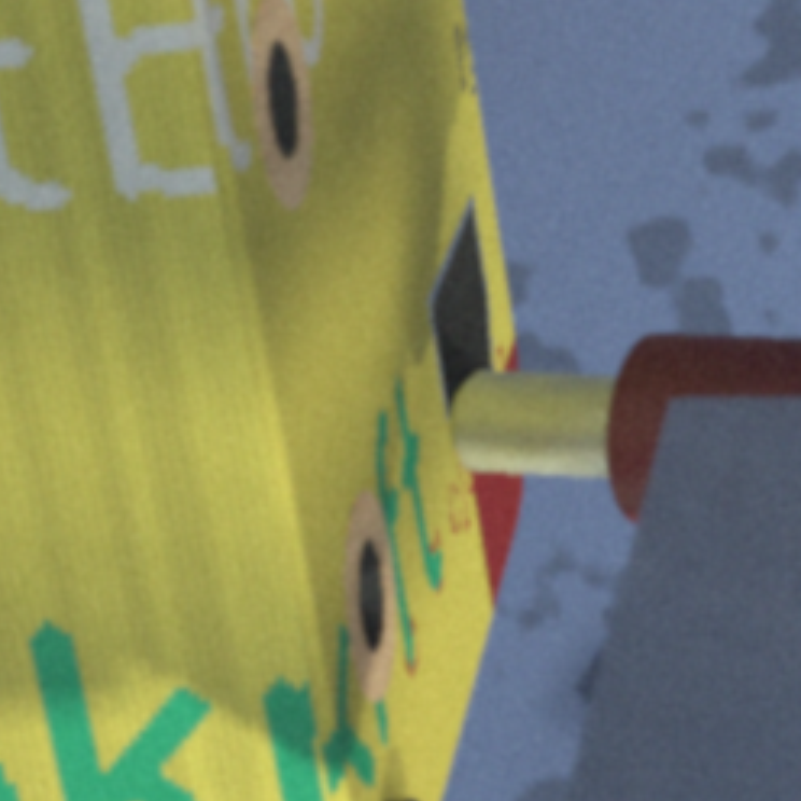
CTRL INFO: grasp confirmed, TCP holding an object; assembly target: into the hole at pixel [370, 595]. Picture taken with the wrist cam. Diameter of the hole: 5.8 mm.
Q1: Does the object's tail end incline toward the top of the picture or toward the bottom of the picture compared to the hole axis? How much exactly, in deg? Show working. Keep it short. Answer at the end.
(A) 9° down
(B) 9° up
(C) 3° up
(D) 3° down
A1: Tip at (466, 419)
10 mm back along its center line: (632, 427)
If it were straight, that would be at (649, 399)
The difference has a component of 26.9 px toward the bottom of the picture
At about 18.29 px/mm, that's 26.9 / 18.29 = 1.5 mm
Its tail end leans asin(1.5 / 10) = 9° that way, so its tip points toward the top of the picture
Answer: A

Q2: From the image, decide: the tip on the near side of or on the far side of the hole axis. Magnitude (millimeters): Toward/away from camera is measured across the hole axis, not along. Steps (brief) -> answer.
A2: Tip at (466, 419), hole at (370, 595)
Gap along the axis ≈ 3.2 mm
Pushed straight in, it lands at (407, 426)
Its miss has a component of 47.3 px to the far side
Scale that way ≈ 4.31 px/mm
Offset = 47.3 / 4.31 = 11.0 mm
Answer: 11.0 mm to the far side

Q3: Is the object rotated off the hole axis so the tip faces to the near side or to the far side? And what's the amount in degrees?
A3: 18° to the far side

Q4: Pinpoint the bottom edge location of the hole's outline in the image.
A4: (374, 653)

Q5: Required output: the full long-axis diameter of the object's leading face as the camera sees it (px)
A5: 70

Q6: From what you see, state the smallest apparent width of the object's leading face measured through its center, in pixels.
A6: 35

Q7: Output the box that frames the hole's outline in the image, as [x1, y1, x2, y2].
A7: [356, 538, 384, 653]
